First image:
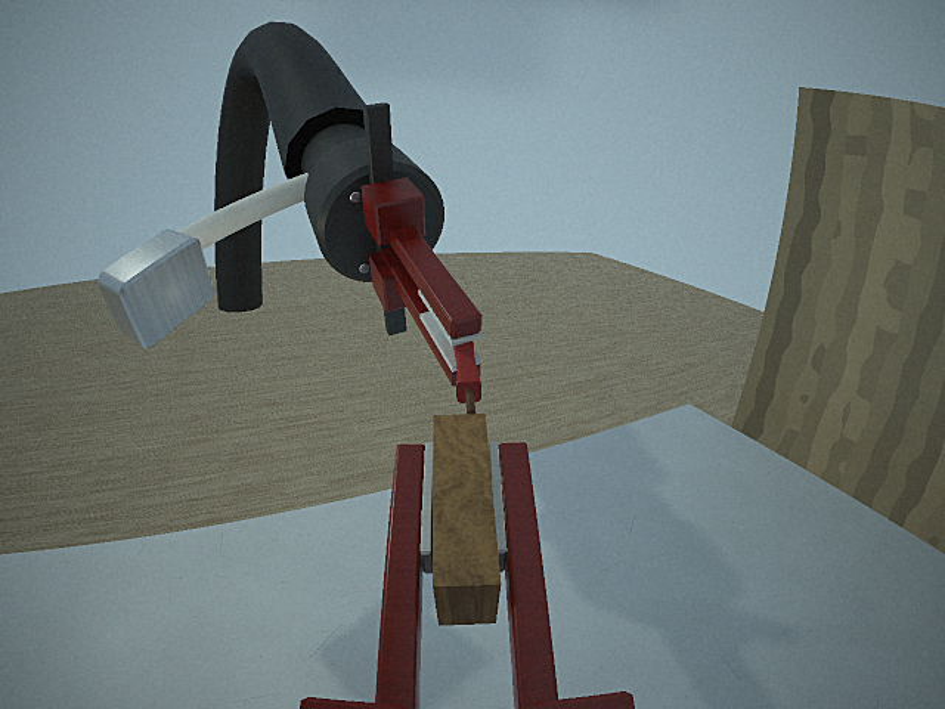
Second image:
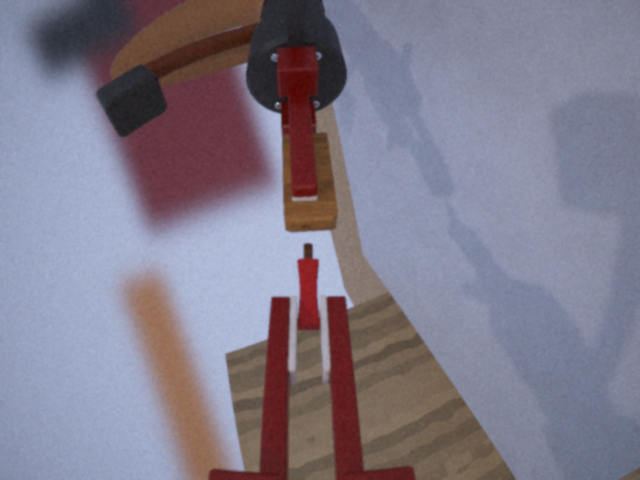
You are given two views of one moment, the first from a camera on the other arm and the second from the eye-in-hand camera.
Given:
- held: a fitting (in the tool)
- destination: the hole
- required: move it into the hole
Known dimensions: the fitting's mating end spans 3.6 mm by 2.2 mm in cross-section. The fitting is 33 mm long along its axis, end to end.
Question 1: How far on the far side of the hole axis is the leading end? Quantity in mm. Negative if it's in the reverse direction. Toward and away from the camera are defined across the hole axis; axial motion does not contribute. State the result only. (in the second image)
3
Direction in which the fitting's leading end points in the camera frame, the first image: [0.09, 0.66, -0.74]
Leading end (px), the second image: [308, 244]
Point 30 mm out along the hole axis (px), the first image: [456, 356]
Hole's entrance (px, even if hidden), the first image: [459, 431]
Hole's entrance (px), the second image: [306, 226]
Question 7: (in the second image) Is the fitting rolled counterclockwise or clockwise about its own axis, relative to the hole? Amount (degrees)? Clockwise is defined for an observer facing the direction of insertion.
0.0°
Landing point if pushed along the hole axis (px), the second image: [307, 231]
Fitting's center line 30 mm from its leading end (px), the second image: [308, 320]
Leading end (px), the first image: [471, 414]
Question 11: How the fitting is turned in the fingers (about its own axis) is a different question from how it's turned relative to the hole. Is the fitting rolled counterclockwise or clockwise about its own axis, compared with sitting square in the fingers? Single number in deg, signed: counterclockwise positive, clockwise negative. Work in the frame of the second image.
0.0
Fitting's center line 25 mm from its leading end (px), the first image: [464, 350]
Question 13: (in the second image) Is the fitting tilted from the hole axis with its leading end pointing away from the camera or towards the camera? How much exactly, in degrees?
Away, 2.4°
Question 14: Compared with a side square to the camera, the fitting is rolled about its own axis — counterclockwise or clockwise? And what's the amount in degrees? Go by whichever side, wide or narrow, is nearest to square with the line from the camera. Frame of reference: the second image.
Hard to tell from this view: probably between 16.0° clockwise and 31.0° counterclockwise. I'd look again from closer, or from another side.
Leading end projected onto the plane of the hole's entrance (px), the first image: [472, 431]
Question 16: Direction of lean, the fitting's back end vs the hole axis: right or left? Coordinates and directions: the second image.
Left
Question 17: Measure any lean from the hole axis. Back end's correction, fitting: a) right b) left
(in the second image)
a
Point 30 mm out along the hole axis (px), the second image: [312, 301]
